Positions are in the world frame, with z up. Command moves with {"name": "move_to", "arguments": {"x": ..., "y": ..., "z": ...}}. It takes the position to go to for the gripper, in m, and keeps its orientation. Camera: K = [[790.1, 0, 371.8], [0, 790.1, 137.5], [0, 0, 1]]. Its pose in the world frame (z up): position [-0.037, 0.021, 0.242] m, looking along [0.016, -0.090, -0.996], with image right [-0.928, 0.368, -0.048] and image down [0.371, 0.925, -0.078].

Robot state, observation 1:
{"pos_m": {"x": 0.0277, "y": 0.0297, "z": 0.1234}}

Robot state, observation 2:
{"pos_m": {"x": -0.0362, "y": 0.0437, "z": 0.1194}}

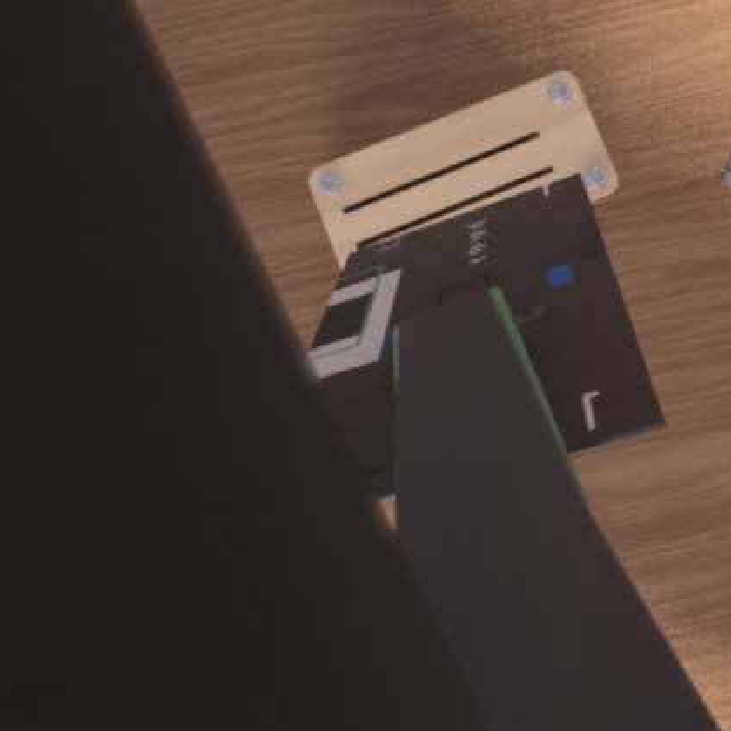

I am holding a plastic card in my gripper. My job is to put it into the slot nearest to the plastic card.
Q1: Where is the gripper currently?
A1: {"x": -0.0362, "y": 0.0437, "z": 0.1194}
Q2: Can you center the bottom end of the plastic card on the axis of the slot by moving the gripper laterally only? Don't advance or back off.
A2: {"name": "move_to", "arguments": {"x": -0.0370, "y": 0.0425, "z": 0.1194}}
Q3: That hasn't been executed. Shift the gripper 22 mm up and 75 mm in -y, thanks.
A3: {"name": "move_to", "arguments": {"x": -0.0362, "y": -0.0313, "z": 0.1414}}
